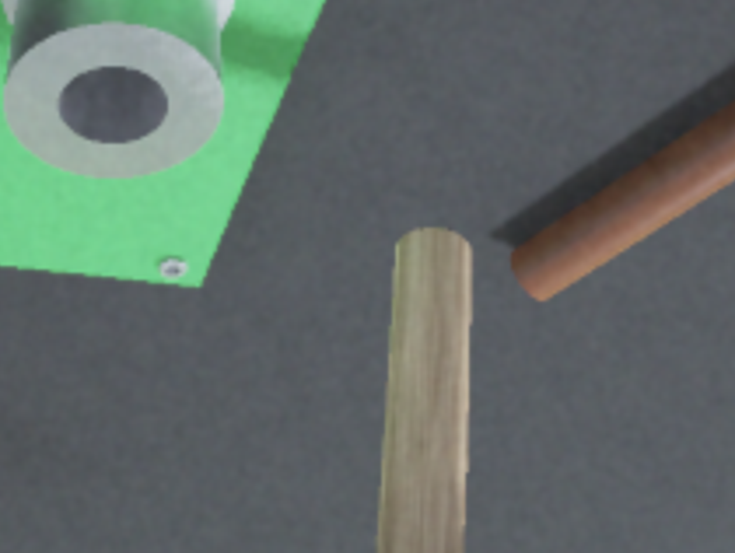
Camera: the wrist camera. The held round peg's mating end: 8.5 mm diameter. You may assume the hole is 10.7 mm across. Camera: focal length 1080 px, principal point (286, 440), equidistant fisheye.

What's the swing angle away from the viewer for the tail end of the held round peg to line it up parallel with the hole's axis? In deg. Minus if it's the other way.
0
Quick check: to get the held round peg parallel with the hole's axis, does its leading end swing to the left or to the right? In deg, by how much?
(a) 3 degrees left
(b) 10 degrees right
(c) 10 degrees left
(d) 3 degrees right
c
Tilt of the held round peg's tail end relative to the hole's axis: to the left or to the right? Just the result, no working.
left
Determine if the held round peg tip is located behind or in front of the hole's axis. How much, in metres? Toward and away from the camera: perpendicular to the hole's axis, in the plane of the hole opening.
behind, 0.0244 m
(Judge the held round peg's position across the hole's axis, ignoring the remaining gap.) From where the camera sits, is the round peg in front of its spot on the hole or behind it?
behind
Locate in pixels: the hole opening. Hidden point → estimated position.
(113, 106)
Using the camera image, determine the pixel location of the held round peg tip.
(433, 247)
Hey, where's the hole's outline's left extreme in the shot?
(59, 113)
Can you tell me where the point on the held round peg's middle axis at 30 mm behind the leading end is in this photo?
(423, 490)
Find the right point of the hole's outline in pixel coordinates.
(167, 99)
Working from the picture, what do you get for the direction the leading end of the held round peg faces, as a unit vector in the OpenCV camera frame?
[0.10, -0.89, 0.45]
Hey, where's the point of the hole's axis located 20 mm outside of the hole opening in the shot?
(108, 271)
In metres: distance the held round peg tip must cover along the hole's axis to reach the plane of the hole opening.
0.0027 m
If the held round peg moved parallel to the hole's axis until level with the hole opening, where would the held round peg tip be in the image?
(429, 228)
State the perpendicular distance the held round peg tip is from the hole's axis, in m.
0.0399 m
